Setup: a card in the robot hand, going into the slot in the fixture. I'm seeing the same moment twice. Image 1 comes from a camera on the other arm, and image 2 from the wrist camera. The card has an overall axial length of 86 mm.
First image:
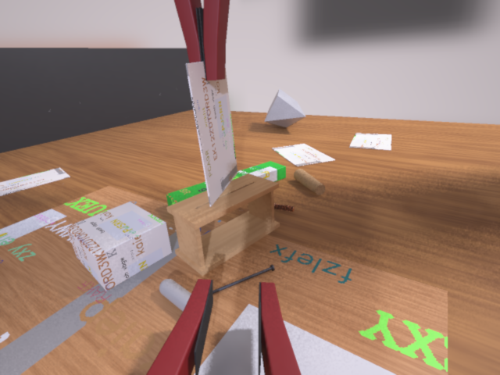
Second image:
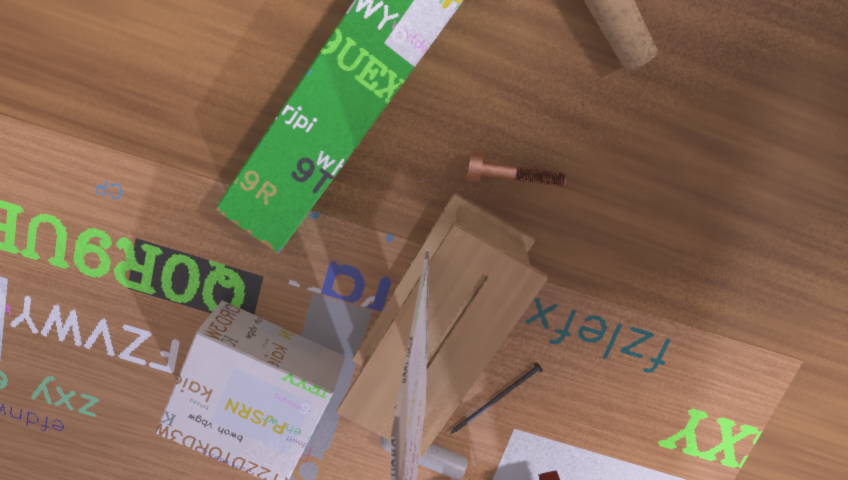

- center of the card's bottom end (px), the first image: (225, 188)
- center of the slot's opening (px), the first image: (228, 193)
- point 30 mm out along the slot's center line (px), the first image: (224, 153)
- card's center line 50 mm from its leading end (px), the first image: (215, 120)
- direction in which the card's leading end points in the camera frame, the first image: [0.10, 0.91, 0.41]
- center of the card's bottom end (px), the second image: (426, 329)
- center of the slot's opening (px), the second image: (439, 345)
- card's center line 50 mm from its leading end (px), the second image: (410, 432)
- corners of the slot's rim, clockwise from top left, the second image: (482, 275), (487, 278), (400, 408), (395, 406)
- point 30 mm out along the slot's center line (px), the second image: (436, 398)
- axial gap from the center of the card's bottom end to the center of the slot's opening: 1 mm
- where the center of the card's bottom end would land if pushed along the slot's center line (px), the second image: (426, 327)
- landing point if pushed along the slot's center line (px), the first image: (225, 189)

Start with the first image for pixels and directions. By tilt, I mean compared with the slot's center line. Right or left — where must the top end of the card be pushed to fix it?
It must be pushed to the right.

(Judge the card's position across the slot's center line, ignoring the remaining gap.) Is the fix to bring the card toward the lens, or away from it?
Toward the lens, 7 mm.

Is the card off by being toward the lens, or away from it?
Away from the lens, 7 mm.

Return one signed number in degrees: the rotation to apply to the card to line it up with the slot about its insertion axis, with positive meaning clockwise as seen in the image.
28.8

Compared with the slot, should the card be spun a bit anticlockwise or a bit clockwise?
clockwise

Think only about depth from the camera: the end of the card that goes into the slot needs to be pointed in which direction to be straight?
Toward the camera

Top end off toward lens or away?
toward

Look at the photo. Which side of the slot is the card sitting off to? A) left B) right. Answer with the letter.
A

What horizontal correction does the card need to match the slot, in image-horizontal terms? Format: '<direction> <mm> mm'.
right 2 mm

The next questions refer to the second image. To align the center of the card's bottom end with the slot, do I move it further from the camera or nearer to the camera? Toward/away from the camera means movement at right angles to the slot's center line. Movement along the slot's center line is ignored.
further

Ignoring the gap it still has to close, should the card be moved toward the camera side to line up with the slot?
No

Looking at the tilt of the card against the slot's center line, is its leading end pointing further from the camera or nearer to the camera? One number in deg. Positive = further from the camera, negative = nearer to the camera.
-2.5

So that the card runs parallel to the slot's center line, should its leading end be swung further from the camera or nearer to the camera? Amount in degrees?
further, 2.5°
